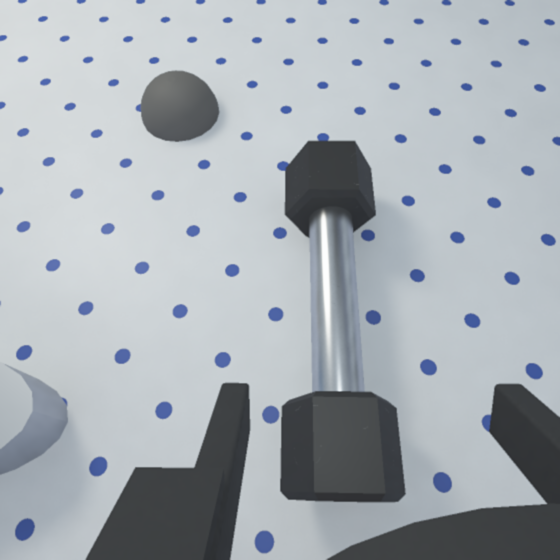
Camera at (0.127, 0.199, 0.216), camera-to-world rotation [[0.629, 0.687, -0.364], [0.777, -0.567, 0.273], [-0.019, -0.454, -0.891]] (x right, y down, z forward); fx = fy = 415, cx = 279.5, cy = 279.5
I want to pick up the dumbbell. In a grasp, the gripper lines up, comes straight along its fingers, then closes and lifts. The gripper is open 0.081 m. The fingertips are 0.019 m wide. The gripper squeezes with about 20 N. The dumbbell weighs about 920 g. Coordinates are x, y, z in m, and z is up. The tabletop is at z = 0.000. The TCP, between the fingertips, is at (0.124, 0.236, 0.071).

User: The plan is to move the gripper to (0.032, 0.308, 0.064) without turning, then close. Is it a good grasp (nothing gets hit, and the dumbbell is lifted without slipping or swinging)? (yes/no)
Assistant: no
